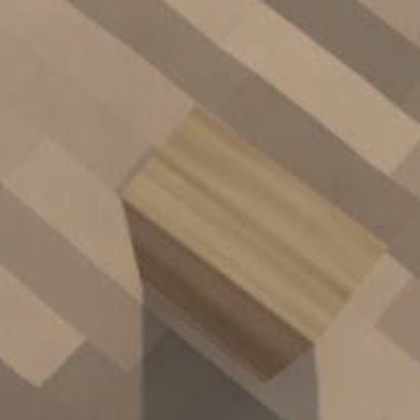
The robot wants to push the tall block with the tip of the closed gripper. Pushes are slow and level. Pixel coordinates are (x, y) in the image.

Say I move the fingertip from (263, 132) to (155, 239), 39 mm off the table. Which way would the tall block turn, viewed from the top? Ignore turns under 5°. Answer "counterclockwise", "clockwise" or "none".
counterclockwise
